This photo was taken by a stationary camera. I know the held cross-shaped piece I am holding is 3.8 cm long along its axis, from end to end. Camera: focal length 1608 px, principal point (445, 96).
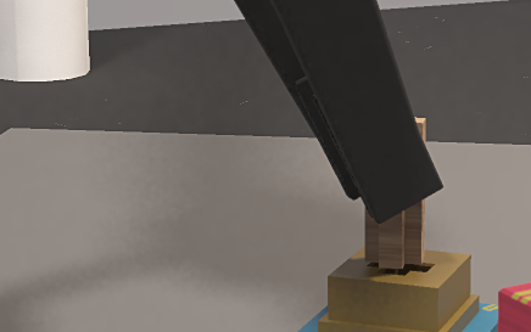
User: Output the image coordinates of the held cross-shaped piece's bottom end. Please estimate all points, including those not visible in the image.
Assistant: (394, 259)

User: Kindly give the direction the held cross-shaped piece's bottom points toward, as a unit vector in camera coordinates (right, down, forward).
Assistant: [-0.01, 0.98, 0.21]

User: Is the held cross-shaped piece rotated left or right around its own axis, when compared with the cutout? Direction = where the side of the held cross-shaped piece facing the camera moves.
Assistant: right

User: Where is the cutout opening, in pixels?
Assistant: (401, 265)

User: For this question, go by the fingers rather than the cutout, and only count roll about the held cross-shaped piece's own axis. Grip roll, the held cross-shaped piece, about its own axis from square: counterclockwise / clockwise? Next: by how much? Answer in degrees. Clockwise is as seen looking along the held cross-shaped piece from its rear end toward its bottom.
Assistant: 26° clockwise

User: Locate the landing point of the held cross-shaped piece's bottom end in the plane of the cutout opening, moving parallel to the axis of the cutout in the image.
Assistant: (394, 264)

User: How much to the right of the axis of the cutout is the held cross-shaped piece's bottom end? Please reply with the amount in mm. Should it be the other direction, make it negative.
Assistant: -1.7

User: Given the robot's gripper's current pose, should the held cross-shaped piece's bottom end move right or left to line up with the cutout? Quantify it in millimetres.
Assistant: 1.7 mm right

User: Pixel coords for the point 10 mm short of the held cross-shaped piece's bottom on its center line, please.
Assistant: (394, 222)
